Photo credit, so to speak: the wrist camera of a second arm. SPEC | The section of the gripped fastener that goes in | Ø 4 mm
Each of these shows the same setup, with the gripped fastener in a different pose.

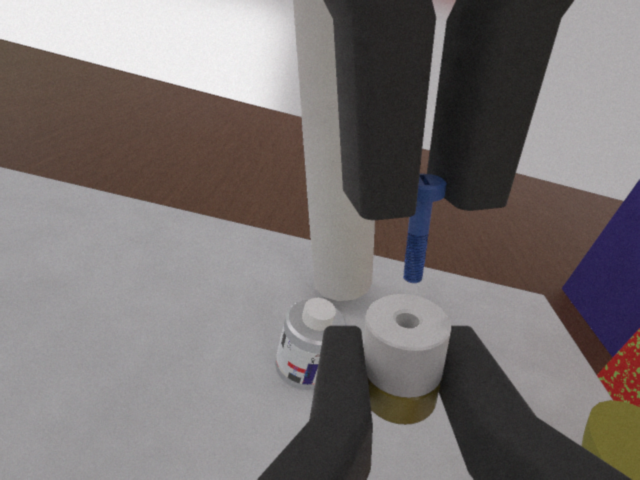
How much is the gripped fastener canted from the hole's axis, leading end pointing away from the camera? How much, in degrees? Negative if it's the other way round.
0
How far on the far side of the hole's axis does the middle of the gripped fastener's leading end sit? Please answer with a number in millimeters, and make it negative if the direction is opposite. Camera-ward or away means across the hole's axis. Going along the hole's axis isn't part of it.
0.0
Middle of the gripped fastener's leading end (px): (412, 278)
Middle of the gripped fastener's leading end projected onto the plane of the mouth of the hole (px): (407, 318)
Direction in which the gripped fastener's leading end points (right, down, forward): [0.00, 0.88, 0.48]

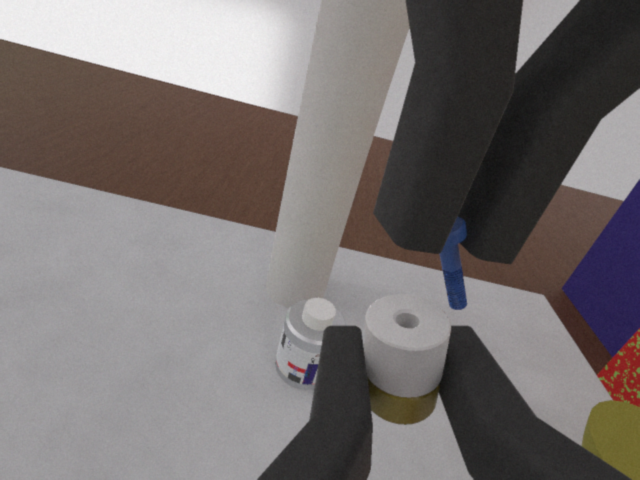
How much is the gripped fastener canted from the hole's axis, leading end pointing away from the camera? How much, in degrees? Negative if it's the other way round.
+8
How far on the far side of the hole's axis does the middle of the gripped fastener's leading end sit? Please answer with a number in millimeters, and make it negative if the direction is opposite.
+6.1
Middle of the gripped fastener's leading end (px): (458, 304)
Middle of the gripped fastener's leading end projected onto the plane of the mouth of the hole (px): (456, 310)
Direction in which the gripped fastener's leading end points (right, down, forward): [0.29, 0.82, 0.50]

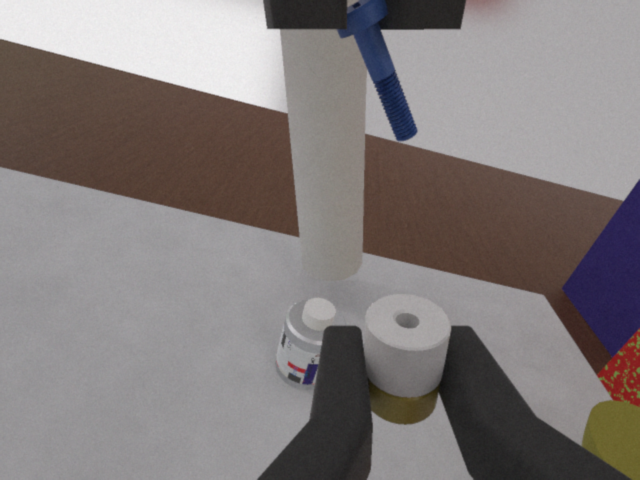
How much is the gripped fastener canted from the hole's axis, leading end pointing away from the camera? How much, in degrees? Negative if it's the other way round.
+14
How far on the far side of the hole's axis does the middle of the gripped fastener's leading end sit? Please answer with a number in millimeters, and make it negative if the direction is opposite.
0.0
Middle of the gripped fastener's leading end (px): (407, 135)
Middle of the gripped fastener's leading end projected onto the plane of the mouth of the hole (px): (390, 315)
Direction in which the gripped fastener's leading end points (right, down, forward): [0.44, 0.72, 0.54]

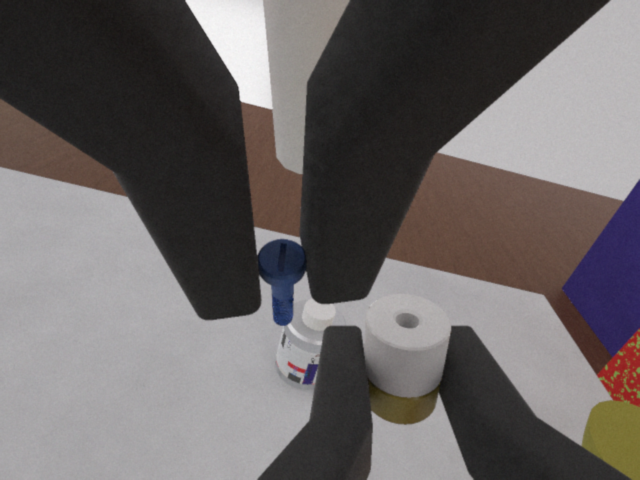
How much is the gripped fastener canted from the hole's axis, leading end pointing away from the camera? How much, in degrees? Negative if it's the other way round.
+24
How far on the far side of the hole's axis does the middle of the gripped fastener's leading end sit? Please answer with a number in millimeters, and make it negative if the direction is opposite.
-7.2
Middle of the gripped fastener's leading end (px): (283, 317)
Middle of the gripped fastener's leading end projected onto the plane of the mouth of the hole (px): (284, 337)
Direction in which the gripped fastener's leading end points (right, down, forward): [-0.10, 0.60, 0.79]

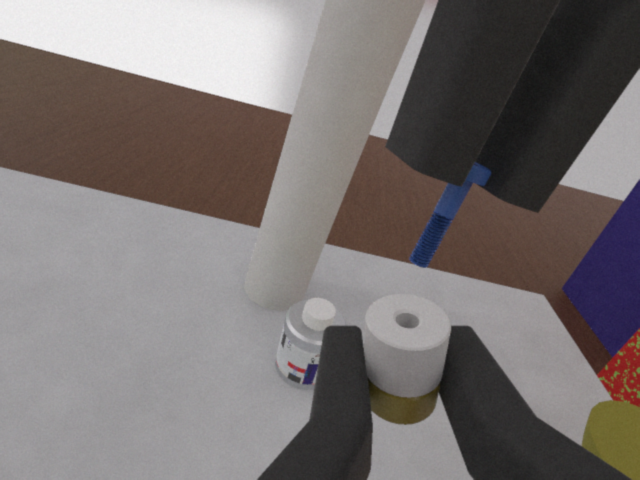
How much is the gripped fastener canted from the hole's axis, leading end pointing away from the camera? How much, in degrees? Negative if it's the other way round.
-10
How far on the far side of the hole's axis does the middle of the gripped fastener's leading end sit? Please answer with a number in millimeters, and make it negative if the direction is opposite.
-1.2
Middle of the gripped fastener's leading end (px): (418, 262)
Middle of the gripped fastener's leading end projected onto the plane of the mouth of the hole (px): (410, 322)
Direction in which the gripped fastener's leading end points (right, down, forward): [-0.35, 0.85, 0.38]
